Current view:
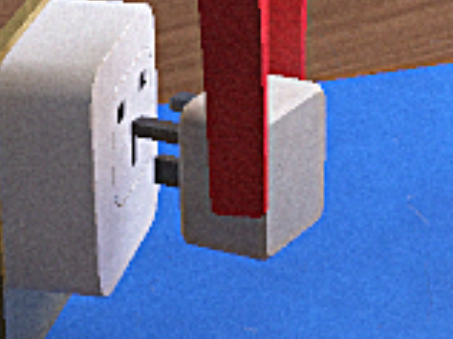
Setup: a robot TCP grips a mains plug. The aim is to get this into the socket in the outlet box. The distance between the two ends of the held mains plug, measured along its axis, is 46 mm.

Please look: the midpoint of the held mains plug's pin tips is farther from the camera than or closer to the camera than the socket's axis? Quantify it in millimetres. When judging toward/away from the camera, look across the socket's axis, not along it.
Can't tell exactly from this view: somewhere between 2.0 mm closer and 12.0 mm farther. I'd look again from closer, or from another side.

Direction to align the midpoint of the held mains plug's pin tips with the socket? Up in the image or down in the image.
up

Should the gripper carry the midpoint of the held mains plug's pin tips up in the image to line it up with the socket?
yes

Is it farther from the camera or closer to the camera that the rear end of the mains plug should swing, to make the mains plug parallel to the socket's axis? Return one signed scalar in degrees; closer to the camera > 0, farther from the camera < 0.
-15

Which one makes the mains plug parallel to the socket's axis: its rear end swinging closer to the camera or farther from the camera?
farther

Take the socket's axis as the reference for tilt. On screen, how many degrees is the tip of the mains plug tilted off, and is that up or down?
6°, up

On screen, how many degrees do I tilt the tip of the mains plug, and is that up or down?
6°, down

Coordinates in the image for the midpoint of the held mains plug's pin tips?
x=155, y=143

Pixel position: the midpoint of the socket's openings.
x=133, y=126

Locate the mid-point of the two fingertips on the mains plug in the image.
x=258, y=181

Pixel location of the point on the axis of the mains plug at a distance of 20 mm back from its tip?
x=216, y=156

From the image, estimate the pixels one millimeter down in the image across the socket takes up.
3.5

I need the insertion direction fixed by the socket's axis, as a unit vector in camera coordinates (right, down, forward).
[-0.98, -0.09, 0.15]

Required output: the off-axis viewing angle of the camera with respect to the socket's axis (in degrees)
75

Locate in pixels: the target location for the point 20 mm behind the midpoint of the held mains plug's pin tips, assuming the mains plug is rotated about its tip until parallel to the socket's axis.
x=223, y=149

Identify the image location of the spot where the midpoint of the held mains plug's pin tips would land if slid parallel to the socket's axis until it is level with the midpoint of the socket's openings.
x=133, y=141

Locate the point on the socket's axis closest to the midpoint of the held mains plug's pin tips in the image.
x=154, y=128

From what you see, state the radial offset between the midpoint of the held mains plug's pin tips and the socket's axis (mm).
4.9
